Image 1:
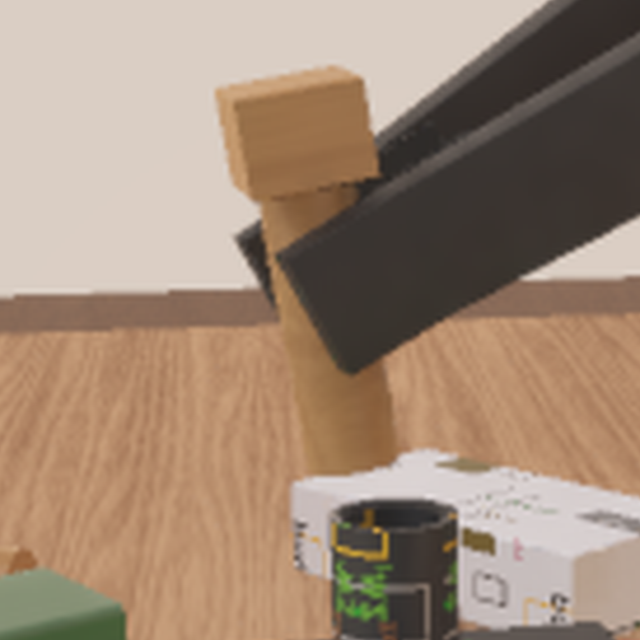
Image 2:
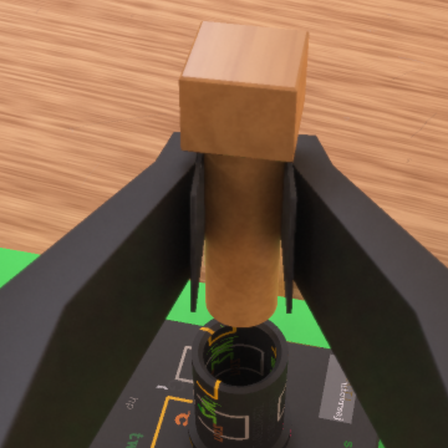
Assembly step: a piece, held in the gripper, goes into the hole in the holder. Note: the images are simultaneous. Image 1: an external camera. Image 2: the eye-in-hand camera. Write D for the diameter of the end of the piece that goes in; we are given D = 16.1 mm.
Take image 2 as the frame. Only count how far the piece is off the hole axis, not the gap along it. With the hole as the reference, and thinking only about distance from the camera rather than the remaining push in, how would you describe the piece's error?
Further from the camera than the target
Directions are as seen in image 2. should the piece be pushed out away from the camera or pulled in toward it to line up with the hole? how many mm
pulled in toward the camera, 6.7 mm
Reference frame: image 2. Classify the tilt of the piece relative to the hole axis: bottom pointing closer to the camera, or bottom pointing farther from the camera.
closer
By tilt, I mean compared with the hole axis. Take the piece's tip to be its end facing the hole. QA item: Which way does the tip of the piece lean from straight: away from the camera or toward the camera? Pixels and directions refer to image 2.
The tip leans 9° toward the camera.
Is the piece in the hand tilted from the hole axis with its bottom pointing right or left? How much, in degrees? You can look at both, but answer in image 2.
left, 1°
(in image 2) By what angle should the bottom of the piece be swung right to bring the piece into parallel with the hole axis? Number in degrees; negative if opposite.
+1
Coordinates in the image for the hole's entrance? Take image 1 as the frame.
(393, 513)
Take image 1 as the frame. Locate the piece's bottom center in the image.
(354, 461)
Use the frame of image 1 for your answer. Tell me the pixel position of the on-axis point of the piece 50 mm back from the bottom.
(302, 168)
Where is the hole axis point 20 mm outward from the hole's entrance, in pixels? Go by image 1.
(391, 399)
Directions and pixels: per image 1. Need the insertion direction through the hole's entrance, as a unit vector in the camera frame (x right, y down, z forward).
[0.02, 0.95, 0.30]
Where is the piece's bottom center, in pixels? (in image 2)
(241, 301)
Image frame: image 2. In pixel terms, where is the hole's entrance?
(239, 351)
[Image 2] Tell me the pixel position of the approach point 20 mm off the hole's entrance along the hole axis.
(240, 298)
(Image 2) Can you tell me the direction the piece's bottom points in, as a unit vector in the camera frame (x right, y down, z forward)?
[-0.04, 0.77, 0.63]
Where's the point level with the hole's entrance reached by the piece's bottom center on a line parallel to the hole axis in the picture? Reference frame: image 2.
(241, 326)
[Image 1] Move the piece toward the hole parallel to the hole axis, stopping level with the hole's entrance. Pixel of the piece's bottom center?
(356, 518)
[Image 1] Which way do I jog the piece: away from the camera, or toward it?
away
